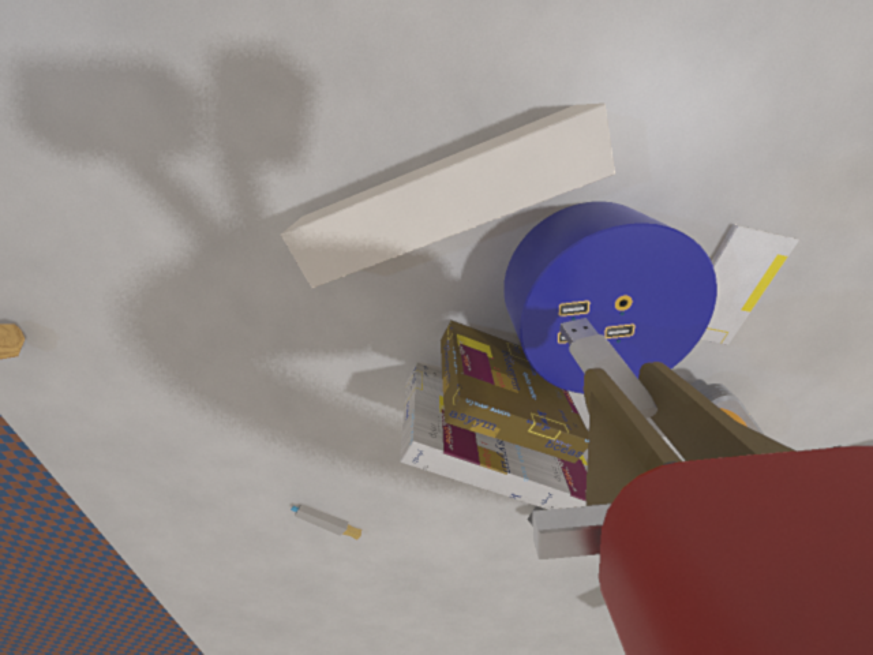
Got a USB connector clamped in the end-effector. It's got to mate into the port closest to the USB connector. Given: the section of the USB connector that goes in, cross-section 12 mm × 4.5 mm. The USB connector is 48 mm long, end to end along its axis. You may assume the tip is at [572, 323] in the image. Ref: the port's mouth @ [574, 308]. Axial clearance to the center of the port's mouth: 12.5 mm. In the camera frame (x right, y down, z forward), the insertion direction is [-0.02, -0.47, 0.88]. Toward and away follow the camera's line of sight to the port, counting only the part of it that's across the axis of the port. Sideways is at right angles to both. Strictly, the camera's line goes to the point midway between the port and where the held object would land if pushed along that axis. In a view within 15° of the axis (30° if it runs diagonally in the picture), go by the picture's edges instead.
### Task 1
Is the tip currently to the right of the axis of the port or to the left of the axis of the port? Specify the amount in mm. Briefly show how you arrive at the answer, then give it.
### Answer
Tip at [572, 323], port at [574, 308]
Gap along the axis ≈ 12.5 mm
Pushed straight in, it lands at [563, 310]
Its miss has a component of 9.9 px left
Scale that way ≈ 2.22 px/mm
Offset = 9.9 / 2.22 = 4.5 mm
Answer: left, 4.5 mm
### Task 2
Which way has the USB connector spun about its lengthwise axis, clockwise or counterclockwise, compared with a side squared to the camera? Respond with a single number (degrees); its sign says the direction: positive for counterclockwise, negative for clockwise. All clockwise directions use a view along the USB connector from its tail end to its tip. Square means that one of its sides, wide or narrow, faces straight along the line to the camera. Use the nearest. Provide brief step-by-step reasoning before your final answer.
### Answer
Across its tip, its midline runs from [559, 326] to [585, 321]
Square to the camera, that would run from [560, 331] to [584, 316]
So it's rolled about 32° clockwise
Answer: -32
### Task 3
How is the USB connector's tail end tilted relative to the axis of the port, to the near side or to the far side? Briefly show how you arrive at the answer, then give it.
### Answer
If it were straight, the USB connector would be seen about 36° from end-on
It's seen about 53° from end-on
Its tail end leans 53 - 36 = 17° to the far side, so its tip points to the near side
Answer: far side
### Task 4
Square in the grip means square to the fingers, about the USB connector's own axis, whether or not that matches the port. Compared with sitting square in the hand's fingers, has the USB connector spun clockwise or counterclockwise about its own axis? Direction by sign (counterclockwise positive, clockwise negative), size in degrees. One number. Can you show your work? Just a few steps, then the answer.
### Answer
Across its tip, its midline runs from [559, 326] to [585, 321]
Square in the fingers, that would run from [559, 327] to [585, 320]
So it's rolled about 1° clockwise
Answer: -1
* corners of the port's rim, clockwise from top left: [560, 305], [588, 302], [587, 312], [560, 314]
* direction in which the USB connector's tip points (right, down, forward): [-0.22, -0.65, 0.73]
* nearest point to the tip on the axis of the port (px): [583, 321]
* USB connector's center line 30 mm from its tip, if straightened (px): [599, 363]
